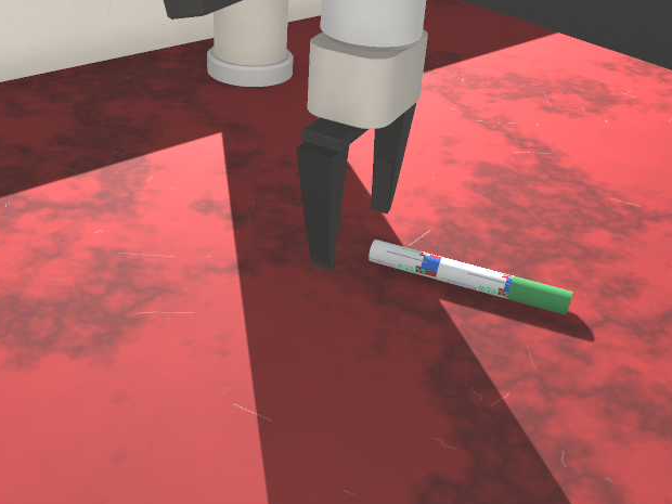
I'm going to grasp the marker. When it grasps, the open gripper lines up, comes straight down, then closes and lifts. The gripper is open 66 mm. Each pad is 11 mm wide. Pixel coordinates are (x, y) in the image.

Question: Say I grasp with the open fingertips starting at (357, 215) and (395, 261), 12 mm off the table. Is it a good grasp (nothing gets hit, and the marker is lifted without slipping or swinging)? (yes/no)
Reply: no
